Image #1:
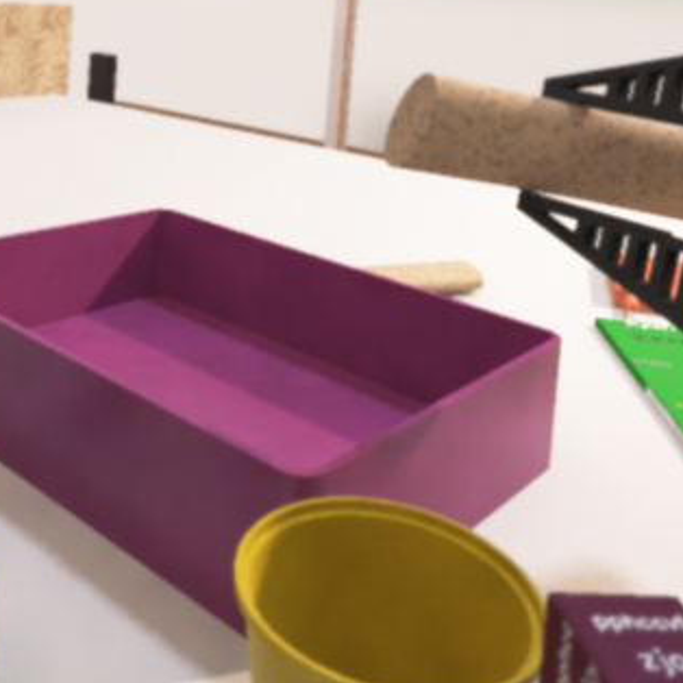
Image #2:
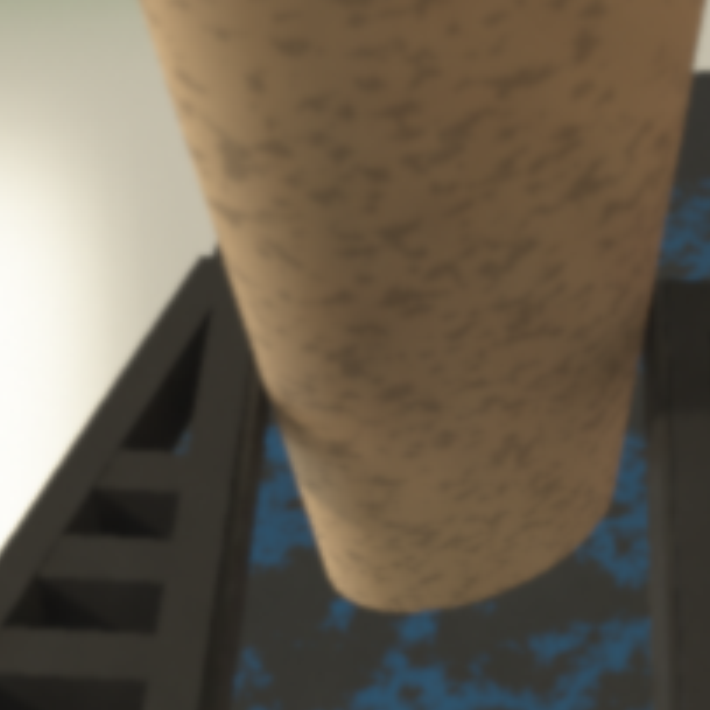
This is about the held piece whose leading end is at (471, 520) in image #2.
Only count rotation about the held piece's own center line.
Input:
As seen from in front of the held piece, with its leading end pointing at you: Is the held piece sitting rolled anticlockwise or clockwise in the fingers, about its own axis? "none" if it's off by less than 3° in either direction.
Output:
clockwise
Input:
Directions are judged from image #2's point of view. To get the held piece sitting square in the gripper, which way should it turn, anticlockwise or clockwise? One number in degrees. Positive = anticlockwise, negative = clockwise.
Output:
-24
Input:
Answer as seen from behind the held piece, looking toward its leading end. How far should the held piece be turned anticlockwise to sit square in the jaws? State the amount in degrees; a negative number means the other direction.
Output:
-24
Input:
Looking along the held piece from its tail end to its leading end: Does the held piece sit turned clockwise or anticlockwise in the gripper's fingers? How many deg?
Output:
24° anticlockwise
